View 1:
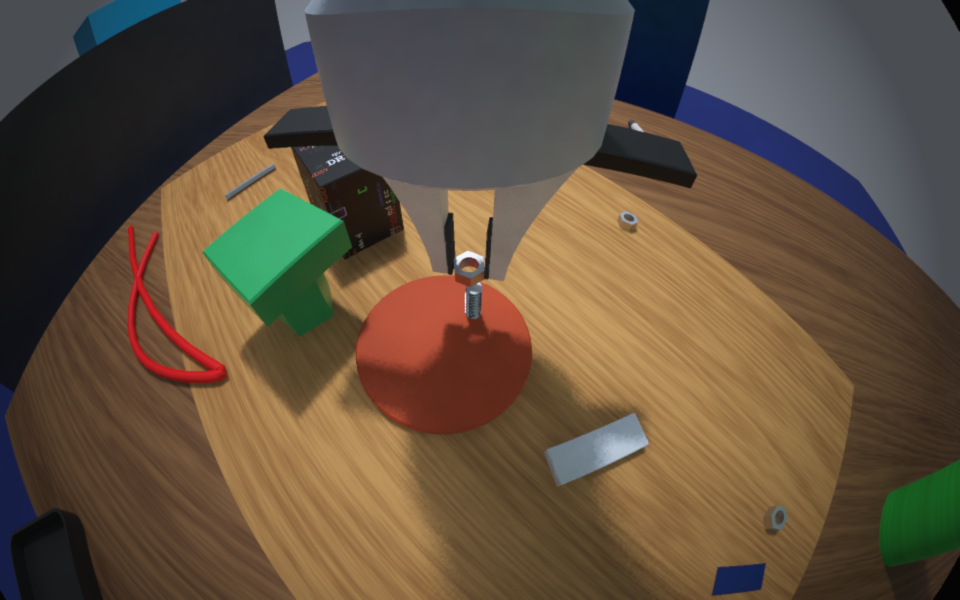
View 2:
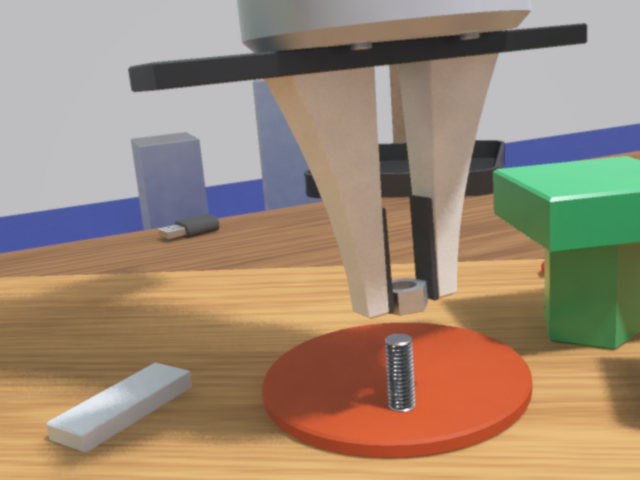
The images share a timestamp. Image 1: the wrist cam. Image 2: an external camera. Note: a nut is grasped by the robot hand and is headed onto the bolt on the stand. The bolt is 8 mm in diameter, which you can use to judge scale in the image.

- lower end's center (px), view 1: [469, 273]
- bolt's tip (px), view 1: [474, 287]
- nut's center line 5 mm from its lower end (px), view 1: [469, 267]
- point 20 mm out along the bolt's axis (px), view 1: [475, 258]
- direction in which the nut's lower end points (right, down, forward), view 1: [0.00, 0.55, 0.84]
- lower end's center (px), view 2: [404, 307]
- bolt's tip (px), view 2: [398, 338]
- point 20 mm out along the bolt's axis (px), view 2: [394, 273]
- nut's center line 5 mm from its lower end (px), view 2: [402, 291]
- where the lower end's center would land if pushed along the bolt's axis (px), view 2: [405, 336]
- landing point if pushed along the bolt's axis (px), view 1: [468, 286]
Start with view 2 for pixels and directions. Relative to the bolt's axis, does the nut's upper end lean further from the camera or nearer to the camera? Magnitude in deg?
further, 3 deg
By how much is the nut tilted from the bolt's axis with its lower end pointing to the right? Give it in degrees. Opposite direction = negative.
+2
